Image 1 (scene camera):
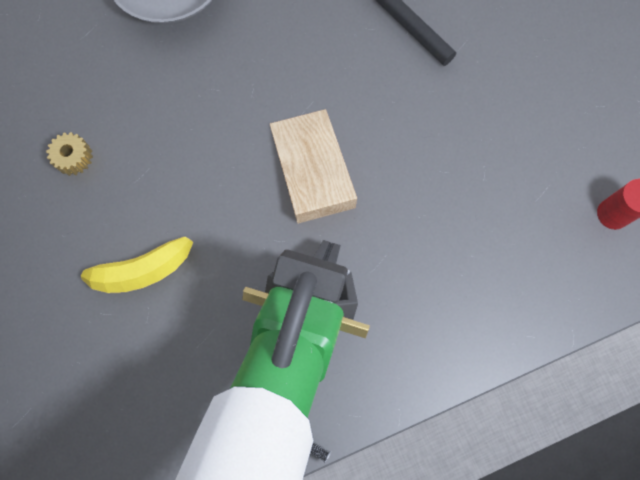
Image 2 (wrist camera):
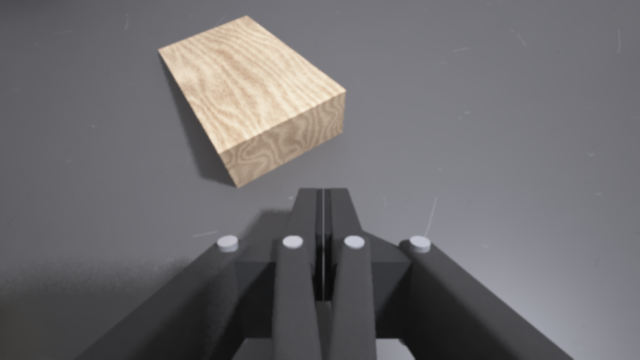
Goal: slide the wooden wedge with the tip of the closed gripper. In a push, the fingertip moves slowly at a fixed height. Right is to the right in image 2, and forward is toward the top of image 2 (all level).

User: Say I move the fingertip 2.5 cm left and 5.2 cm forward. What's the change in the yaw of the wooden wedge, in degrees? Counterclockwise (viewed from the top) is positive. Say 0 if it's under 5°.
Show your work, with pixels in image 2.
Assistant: The push goes from [323, 217] to [266, 107].
In image 2, it goes mostly up.
The center of mass is at [251, 93]. Projected to the push's height, it's at [246, 73].
The push's line passes through the center of mass.
Pushing up, through the center of mass, slides it with almost no turn.
Answer: 0

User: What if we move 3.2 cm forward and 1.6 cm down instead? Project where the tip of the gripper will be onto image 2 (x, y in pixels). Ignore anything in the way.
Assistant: [323, 164]

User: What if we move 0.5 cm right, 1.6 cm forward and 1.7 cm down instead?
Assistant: [335, 196]

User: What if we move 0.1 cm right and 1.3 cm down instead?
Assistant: [325, 229]
